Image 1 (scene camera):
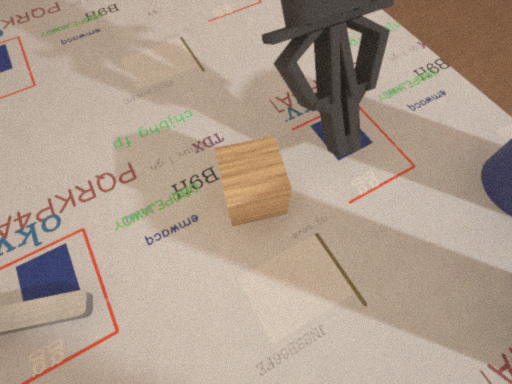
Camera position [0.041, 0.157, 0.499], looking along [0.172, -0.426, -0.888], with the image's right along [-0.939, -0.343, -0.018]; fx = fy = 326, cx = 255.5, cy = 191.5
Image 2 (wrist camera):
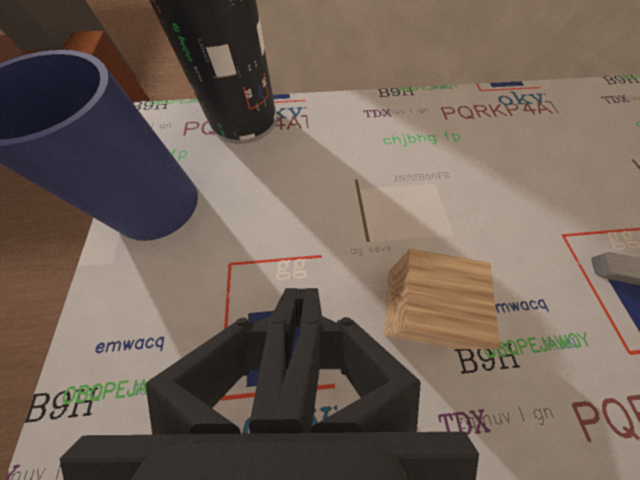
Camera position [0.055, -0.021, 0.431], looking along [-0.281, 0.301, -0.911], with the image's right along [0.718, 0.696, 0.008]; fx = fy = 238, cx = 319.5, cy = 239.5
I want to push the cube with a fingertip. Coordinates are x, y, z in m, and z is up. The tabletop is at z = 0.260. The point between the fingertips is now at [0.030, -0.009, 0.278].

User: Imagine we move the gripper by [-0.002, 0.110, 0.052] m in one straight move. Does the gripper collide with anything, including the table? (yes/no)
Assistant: no
